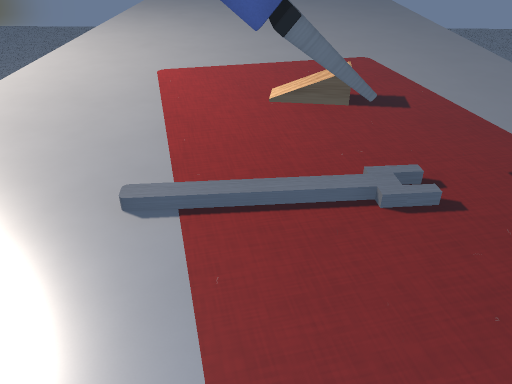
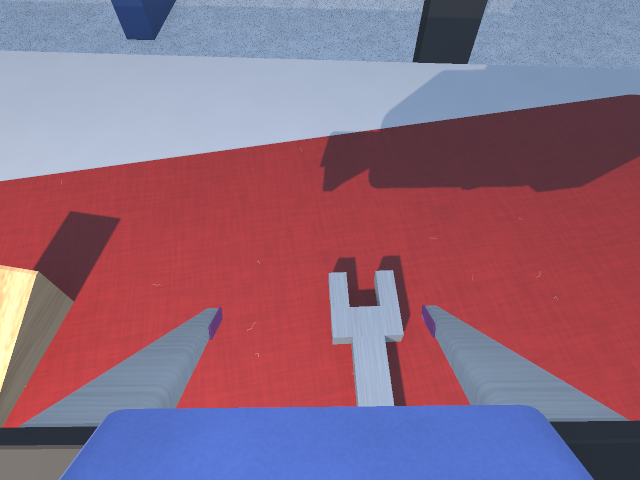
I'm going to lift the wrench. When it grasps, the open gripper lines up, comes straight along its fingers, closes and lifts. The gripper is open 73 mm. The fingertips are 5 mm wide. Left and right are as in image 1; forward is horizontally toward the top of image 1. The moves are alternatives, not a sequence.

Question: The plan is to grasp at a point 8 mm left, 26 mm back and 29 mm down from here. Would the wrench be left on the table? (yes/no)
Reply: yes

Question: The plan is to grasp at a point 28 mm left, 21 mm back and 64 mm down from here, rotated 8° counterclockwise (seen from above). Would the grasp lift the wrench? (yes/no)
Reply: yes

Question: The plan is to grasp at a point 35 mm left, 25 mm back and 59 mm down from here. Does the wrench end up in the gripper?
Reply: No

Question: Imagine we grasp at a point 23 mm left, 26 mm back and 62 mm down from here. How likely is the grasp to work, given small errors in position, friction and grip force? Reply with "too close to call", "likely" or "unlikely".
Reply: likely

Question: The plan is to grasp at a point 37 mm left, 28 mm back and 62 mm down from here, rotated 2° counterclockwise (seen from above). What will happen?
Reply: It's held firmly, and lifts cleanly.

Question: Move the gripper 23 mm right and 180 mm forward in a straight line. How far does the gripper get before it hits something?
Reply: All the way

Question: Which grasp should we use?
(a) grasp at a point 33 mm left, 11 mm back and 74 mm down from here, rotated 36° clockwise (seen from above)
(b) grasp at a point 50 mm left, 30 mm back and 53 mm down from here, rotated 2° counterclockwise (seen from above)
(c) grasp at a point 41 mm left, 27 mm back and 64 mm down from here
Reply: (c)

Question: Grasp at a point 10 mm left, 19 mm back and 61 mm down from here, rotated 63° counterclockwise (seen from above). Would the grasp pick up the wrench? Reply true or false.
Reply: false

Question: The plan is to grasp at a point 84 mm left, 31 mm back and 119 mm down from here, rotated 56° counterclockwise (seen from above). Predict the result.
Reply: A finger hits the table on the way in.
